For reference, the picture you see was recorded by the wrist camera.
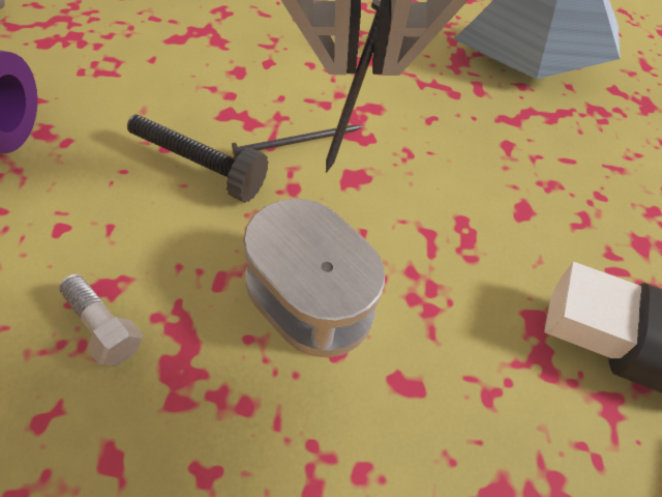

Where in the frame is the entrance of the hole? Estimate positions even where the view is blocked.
(326, 266)

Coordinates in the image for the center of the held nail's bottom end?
(326, 172)

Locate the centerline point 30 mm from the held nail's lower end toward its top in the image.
(365, 59)

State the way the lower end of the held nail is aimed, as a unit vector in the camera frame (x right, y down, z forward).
[-0.28, 0.74, 0.61]

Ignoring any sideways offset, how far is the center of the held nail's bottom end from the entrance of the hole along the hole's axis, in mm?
1 mm

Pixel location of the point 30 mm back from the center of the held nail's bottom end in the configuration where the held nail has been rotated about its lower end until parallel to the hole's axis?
(338, 71)

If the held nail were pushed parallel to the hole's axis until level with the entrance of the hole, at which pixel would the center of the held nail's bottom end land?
(325, 175)

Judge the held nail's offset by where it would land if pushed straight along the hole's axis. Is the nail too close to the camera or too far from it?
Too far

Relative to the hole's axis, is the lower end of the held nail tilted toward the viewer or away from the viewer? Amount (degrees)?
Toward, 14°

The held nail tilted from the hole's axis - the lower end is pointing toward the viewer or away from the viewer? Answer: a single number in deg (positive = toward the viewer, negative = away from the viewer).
+14

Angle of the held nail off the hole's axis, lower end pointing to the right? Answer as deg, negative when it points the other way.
-10

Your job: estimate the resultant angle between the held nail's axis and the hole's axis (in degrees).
18°
